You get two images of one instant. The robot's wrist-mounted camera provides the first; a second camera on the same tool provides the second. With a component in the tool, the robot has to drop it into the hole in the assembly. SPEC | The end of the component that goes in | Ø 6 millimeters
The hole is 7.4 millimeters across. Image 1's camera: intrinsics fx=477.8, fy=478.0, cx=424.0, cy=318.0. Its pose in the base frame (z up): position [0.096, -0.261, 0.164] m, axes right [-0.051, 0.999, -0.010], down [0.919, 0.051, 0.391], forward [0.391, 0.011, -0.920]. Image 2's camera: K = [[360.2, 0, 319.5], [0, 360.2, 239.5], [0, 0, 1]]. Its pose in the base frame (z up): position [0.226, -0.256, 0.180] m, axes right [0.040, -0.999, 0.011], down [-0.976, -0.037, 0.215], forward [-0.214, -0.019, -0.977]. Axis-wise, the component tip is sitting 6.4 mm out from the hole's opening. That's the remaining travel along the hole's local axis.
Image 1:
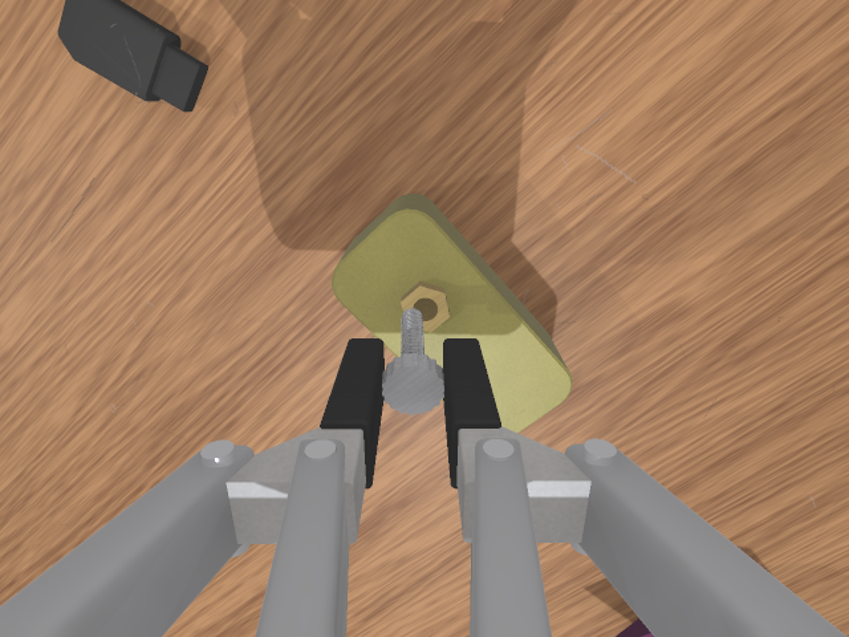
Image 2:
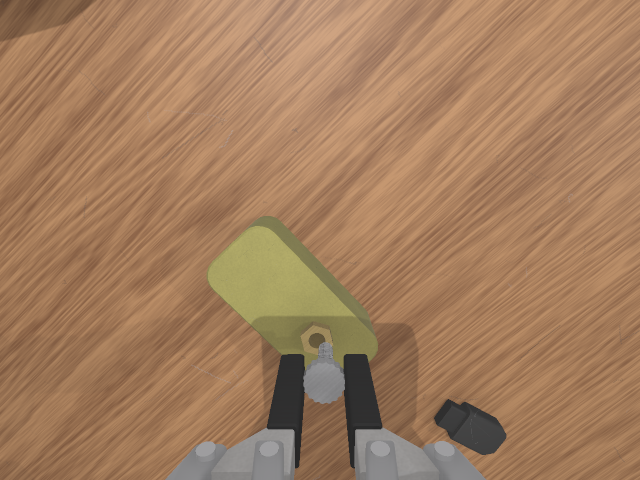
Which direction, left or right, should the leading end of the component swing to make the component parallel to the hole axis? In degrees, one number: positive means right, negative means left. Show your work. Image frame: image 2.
Leading end at (325, 348)
30 mm back along its center line: (324, 380)
If it were straight, that would be at (328, 393)
The difference has a component of 3.5 px left
At about 2.94 px/mm, that's 3.5 / 2.94 = 1.2 mm
Its back end leans asin(1.2 / 30) = 2° that way, so its leading end points right
Final answer: -2
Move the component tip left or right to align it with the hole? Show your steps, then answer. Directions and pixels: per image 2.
Leading end at (325, 348), hole at (316, 340)
Gap along the axis ≈ 6.4 mm
Pushed straight in, it lands at (325, 341)
Its miss has a component of 8.4 px right
Scale that way ≈ 2.27 px/mm
Offset = 8.4 / 2.27 = 3.7 mm
Final answer: Left
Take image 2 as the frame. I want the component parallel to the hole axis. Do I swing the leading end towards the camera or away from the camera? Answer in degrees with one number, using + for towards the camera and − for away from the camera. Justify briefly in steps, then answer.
If it were straight, the component would be seen about 29° from end-on
It's seen about 20° from end-on
Its back end leans 29 - 20 = 9° towards the camera, so its leading end points away from the camera
Final answer: 9
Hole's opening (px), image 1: (425, 309)
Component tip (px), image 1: (412, 316)
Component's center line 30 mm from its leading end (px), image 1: (413, 386)
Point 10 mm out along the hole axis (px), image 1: (425, 323)
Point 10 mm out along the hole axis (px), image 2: (317, 352)
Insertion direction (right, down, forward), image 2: [-0.01, -0.21, 0.98]
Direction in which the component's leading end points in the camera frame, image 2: [0.03, -0.06, 1.00]
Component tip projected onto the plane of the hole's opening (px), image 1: (412, 308)
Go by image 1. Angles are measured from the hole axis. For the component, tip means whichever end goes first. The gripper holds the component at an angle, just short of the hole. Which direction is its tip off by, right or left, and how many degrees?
Left, 3 degrees
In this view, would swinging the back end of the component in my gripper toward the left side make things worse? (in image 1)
No
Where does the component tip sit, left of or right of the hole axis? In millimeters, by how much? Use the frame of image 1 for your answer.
Left, 3.7 mm
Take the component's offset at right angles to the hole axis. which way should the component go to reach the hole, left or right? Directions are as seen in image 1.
right
